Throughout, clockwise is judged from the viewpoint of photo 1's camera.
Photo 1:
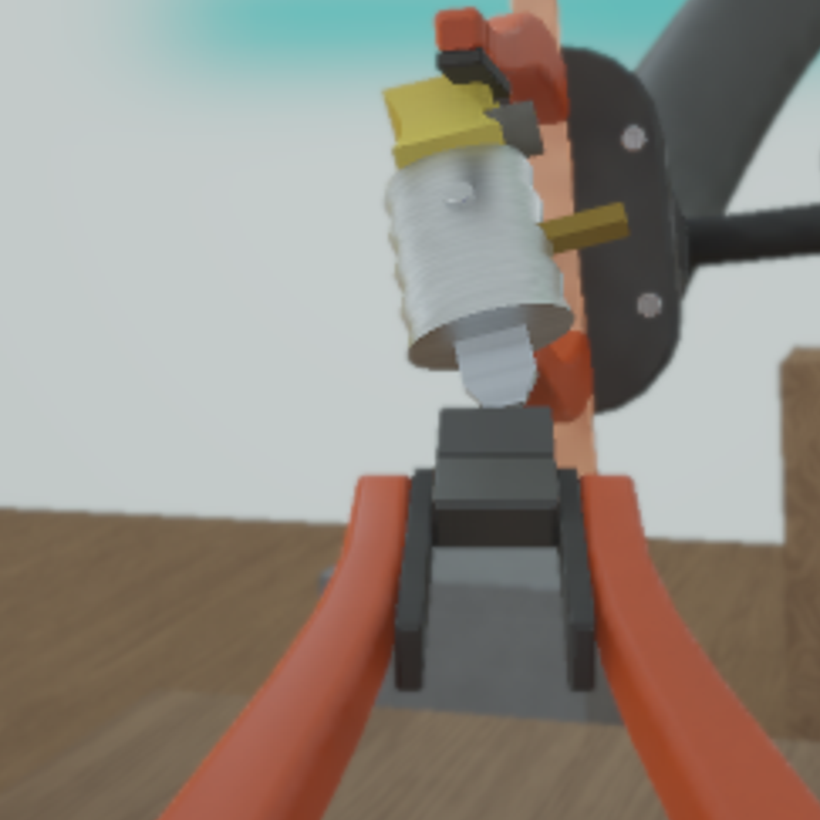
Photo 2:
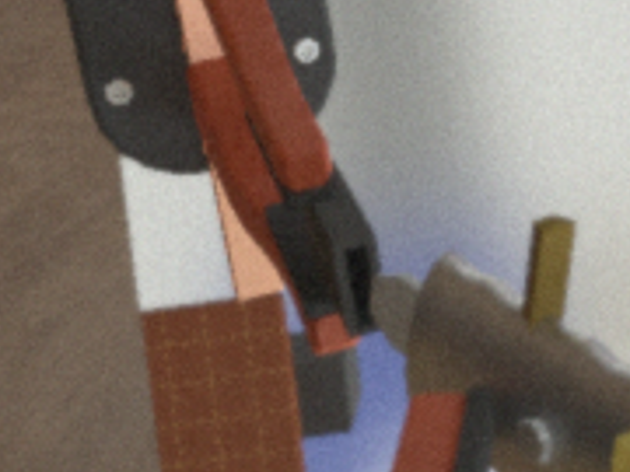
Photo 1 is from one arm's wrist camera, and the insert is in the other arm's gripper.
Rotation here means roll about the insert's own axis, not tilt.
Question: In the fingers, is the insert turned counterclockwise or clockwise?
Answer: counterclockwise

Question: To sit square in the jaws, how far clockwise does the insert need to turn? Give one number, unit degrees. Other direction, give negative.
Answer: 13
